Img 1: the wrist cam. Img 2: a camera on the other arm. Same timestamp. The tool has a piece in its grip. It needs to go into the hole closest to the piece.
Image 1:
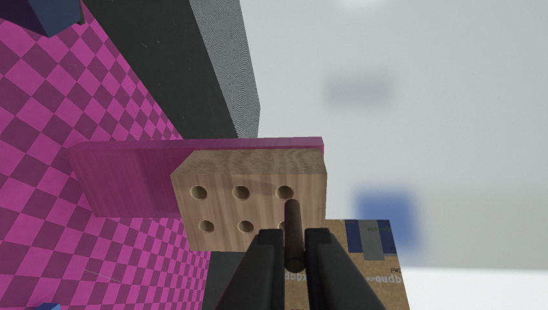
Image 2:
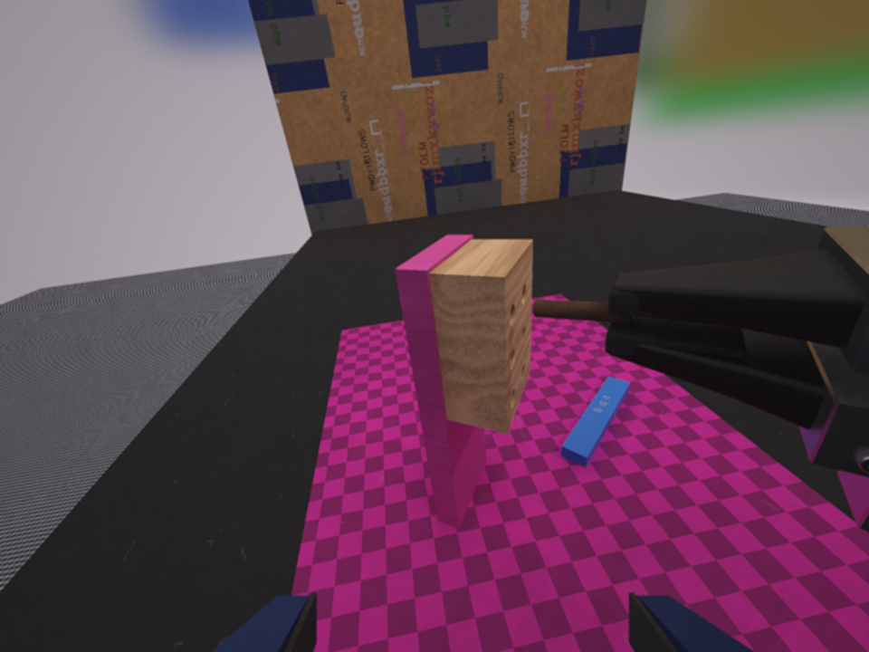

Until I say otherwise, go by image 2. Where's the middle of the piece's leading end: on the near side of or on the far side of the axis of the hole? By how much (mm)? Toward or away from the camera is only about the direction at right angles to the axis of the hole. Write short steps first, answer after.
Image 2: tip at (534, 308), hole at (512, 314)
Image 1: tip at (292, 204), hole at (284, 193)
Let g be the gap along the axis, d the offset away from image 2's camera, and s the offset downward in image 2
s ≈ -3.0 mm
In image 2 it looks 7.3 mm out along the axis: 0.98 g + 0.22 d = 7.3
In image 1 it looks 4.3 mm out along the axis: 0.56 g + 0.77 d - 0.29 s = 4.3
Solving: g = 7.7 mm, d = -1.2 mm
=> 1.2 mm to the near side
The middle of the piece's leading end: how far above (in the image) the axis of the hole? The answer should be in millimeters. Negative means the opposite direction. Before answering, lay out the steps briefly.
Tip at (534, 308), hole at (512, 314)
Gap along the axis ≈ 7.7 mm
Pushed straight in, it lands at (512, 306)
Its miss has a component of 8.5 px toward the top of the picture
Scale that way ≈ 2.79 px/mm
Offset = 8.5 / 2.79 = 3.0 mm
=> 3.0
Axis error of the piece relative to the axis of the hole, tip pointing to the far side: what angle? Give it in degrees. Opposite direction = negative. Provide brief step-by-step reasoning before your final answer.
If it were straight, the piece would be seen about 81° from end-on
It's seen about 78° from end-on
Its rear end leans 81 - 78 = 3° to the near side, so its tip points to the far side
=> 3
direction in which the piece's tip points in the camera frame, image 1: [0.03, -0.39, 0.92]
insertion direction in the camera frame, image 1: [0.07, -0.41, 0.91]
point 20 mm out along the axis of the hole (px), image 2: (571, 320)
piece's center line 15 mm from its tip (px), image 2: (581, 310)
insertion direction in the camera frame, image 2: [-0.90, -0.11, 0.42]
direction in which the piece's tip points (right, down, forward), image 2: [-0.88, -0.08, 0.46]
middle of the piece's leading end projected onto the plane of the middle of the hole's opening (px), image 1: (292, 193)
